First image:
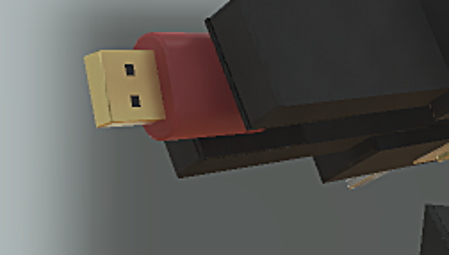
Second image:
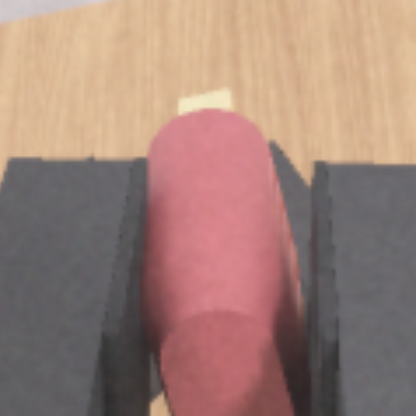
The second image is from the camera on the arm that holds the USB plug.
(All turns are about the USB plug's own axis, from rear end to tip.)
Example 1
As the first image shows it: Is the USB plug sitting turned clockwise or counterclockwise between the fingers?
clockwise

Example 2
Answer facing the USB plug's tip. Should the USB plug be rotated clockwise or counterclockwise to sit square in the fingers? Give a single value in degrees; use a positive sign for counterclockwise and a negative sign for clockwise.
14

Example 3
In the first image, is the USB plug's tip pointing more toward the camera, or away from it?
toward

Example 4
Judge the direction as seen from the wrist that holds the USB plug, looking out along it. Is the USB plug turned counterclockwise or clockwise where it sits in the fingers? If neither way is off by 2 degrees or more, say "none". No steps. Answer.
counterclockwise

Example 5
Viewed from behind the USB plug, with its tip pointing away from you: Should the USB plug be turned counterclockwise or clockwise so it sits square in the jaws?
clockwise
